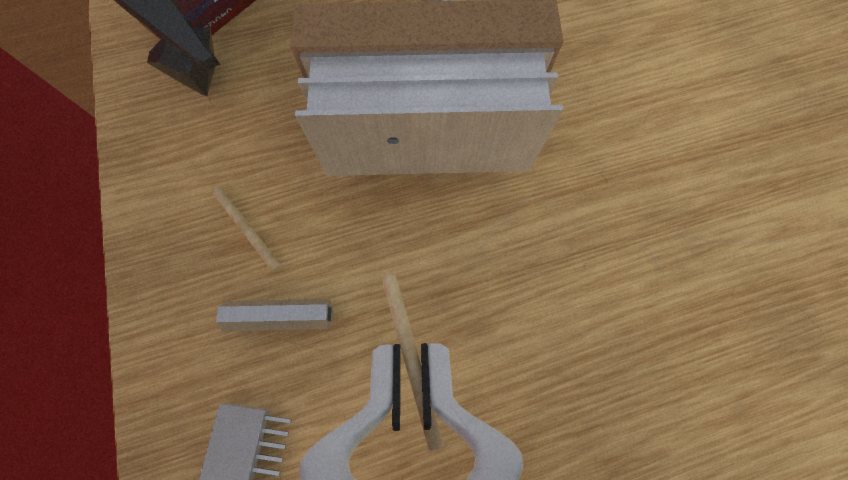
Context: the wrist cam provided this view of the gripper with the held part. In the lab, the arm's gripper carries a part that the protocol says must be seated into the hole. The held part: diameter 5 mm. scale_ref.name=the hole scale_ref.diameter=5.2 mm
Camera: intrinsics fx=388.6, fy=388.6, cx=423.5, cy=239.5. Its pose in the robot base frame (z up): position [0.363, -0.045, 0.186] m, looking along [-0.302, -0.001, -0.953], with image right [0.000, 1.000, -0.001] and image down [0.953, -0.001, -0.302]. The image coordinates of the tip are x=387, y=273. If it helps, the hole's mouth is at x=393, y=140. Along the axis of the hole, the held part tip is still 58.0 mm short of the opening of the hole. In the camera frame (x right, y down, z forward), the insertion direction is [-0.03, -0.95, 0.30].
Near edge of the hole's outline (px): x=393, y=137
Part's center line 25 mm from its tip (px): x=407, y=344
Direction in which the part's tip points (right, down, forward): [-0.29, -0.92, 0.28]
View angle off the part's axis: 77 deg
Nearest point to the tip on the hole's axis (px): x=393, y=278
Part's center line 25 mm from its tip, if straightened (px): x=387, y=347
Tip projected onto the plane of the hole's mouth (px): x=388, y=130
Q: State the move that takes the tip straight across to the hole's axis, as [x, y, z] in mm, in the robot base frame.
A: [0.0, 1.4, -7.6]
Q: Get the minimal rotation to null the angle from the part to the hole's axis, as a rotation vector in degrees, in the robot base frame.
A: [0, -1, -15]
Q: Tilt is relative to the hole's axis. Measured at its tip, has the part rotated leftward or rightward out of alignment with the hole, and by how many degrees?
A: Leftward, 15°
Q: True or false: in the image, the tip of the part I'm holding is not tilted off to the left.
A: False
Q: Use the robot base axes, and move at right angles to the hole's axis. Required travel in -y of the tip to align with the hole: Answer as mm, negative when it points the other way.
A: -1
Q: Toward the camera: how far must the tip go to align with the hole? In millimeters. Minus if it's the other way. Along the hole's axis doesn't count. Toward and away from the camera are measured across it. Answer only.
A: -7
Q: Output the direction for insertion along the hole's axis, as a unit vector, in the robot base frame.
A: [-1.00, -0.02, 0.00]
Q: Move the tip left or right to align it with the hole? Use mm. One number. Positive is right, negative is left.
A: 2
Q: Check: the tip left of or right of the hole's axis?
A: Left
